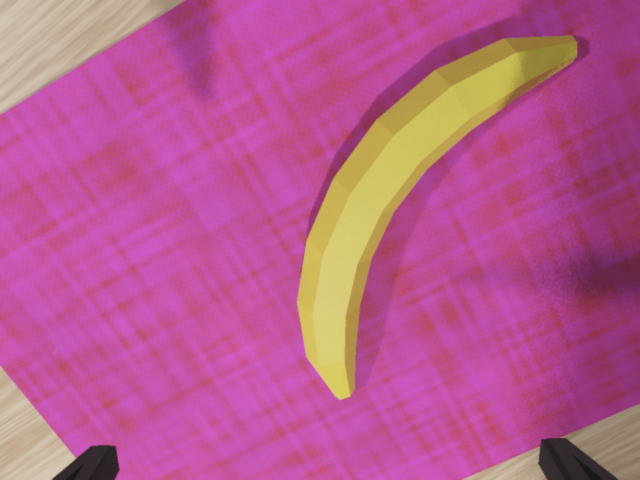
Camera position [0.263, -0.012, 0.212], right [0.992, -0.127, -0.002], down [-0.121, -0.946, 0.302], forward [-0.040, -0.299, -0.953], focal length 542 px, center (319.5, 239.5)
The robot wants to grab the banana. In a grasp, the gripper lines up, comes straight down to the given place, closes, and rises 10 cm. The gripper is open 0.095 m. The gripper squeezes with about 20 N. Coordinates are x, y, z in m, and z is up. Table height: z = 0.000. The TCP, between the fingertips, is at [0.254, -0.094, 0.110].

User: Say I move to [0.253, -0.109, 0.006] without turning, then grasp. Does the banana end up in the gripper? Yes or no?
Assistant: Yes
